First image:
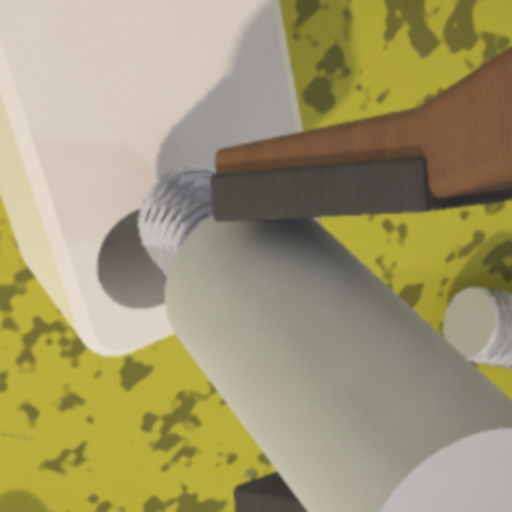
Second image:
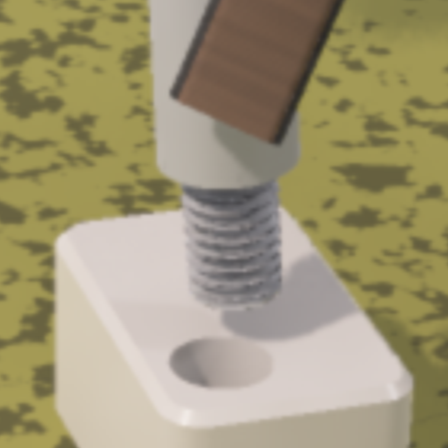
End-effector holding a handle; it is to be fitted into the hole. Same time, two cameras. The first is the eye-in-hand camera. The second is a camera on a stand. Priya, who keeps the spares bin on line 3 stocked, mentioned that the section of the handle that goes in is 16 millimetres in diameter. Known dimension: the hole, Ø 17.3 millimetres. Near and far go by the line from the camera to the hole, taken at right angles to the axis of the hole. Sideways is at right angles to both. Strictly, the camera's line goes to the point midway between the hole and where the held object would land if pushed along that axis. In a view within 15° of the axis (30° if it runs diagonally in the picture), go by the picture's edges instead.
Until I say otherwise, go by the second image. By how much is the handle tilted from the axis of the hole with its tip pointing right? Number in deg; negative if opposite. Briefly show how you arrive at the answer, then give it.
Tip at [235, 288]
20 mm back along its center line: [229, 177]
If it were straight, that would be at [239, 177]
The difference has a component of 9.9 px left
At about 6.25 px/mm, that's 9.9 / 6.25 = 1.6 mm
Its rear end leans asin(1.6 / 20) = 5° that way, so its tip points right
=> 5

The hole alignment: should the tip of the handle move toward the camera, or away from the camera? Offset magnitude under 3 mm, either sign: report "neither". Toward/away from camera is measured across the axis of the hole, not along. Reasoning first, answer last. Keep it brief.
The second image: tip at [235, 288], hole at [221, 362]
The first image: tip at [188, 215], hole at [149, 258]
Let g be the gap along the axis, d the offset away from the second image's camera, and s the offset to the right in the second image
s ≈ 1.8 mm
In the second image it looks 12.0 mm out along the axis: 0.87 g + 0.49 d = 12.0
In the first image it looks -0.7 mm out along the axis: 0.55 g - 0.6 d + 0.58 s = -0.7
Solving: g = 8.0 mm, d = 10.3 mm
=> Toward

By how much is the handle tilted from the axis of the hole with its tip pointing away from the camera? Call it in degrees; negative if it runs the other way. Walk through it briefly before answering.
If it were straight, the handle would be seen about 62° from end-on
It's seen about 62° from end-on
Its rear end leans 62 - 62 = 0°
=> 0
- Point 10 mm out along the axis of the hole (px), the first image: [175, 285]
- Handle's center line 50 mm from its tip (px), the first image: [342, 386]
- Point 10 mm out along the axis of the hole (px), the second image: [223, 308]
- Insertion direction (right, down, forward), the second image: [-0.03, 0.80, 0.61]
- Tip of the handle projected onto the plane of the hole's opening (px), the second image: [233, 332]
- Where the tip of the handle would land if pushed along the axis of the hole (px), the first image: [166, 195]
